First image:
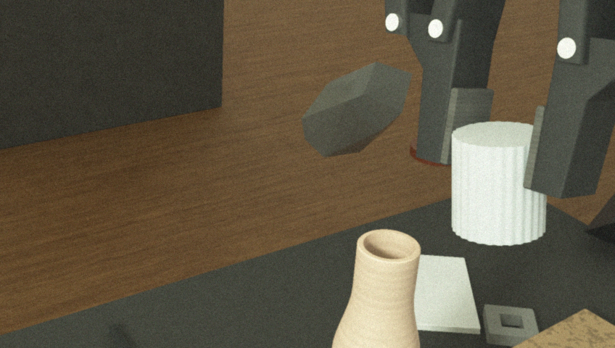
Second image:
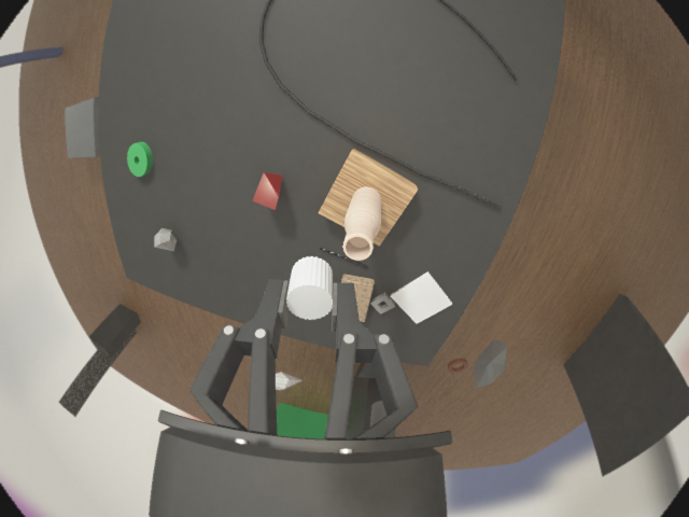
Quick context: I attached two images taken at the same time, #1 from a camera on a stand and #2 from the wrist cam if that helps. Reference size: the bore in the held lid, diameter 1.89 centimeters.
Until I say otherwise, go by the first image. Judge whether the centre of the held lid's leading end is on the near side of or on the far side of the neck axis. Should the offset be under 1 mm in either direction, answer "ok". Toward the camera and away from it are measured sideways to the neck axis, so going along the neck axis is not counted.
near side
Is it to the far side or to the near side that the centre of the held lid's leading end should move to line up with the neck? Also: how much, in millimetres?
far side, 3.2 mm
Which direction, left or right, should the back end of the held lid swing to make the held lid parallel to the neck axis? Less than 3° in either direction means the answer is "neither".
right
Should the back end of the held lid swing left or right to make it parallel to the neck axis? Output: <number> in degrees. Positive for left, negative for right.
-8
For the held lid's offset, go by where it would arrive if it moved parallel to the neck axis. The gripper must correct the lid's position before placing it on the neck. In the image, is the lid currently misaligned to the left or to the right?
To the right
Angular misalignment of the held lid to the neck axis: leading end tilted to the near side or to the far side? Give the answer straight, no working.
near side
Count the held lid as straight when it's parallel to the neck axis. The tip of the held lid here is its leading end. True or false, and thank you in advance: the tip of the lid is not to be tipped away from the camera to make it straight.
False
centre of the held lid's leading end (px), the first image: [498, 227]
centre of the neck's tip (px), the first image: [389, 245]
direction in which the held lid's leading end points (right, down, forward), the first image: [0.05, 0.95, 0.31]
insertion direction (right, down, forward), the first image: [-0.06, 0.89, 0.45]
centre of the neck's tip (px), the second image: [357, 247]
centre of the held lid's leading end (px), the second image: [312, 273]
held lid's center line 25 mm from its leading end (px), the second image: [309, 302]
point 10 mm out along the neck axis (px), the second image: [356, 256]
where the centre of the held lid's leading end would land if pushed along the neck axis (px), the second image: [317, 262]
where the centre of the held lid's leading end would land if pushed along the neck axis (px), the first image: [490, 268]
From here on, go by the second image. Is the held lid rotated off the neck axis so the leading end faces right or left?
left
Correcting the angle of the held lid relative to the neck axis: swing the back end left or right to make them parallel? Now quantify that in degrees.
left, 11°
